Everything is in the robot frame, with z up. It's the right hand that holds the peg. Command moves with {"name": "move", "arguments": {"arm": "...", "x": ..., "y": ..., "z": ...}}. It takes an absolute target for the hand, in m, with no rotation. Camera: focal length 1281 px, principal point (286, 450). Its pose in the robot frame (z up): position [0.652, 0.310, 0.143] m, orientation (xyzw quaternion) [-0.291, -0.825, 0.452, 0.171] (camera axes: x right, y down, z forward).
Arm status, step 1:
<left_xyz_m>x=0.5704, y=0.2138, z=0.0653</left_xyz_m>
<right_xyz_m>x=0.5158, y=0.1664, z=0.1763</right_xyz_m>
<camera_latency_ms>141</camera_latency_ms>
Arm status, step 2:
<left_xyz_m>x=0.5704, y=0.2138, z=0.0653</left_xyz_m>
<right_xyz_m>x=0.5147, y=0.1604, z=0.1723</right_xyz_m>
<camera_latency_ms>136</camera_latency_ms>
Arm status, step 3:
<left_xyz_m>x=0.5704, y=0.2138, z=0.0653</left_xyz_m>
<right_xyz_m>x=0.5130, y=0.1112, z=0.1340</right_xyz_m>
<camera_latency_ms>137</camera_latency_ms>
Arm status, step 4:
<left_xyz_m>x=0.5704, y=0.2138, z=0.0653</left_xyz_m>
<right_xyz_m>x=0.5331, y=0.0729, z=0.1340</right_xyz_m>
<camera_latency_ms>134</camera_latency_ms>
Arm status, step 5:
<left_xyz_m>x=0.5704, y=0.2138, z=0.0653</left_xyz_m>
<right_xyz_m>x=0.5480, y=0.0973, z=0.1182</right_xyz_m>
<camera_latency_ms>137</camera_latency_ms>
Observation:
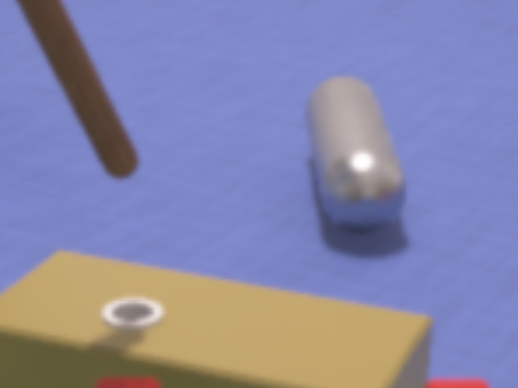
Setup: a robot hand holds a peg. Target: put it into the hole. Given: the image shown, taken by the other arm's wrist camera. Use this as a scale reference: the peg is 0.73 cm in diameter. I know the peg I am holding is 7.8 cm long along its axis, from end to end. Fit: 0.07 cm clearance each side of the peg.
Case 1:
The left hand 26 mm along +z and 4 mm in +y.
{"name": "move", "arguments": {"arm": "left", "x": 0.5704, "y": 0.2178, "z": 0.0913}}
